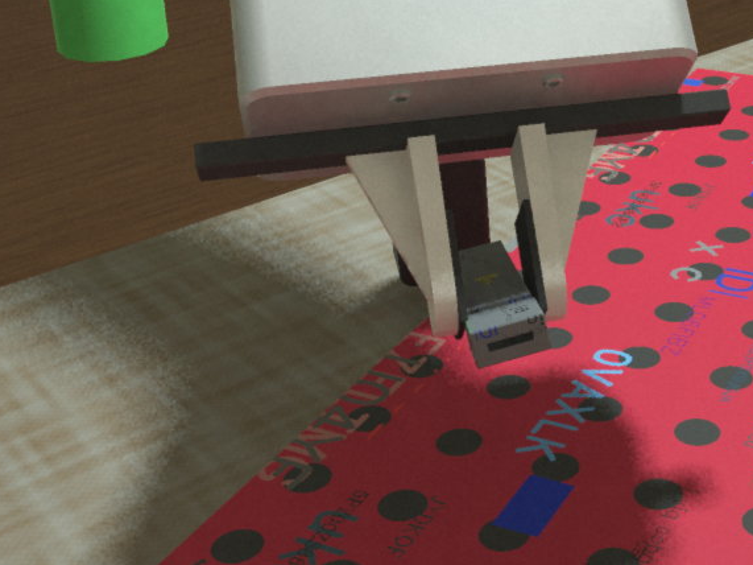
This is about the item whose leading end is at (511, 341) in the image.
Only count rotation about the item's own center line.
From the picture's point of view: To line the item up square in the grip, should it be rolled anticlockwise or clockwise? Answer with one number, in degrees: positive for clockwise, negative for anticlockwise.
+8
